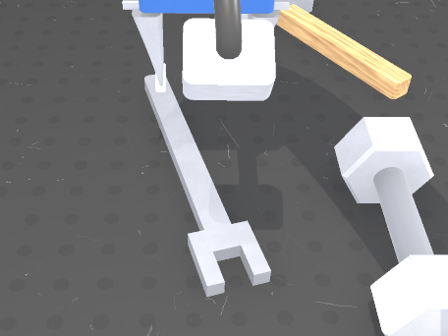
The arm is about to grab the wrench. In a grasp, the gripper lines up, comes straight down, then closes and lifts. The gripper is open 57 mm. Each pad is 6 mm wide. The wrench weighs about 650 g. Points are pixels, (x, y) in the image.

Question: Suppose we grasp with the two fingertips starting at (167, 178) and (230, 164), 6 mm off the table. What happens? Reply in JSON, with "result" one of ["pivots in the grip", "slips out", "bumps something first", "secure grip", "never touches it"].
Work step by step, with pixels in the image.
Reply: Way in: clear.
The fingers overlap it by 6 mm from their tips.
Width at the pads: 21 mm
Once gripped, the pads press on it head-on.
Weight: about 650 g
Center of mass: (193, 173), 1 mm horizontally from the middle of where it's gripped
The pads can hold that.
Answer: {"result": "secure grip"}
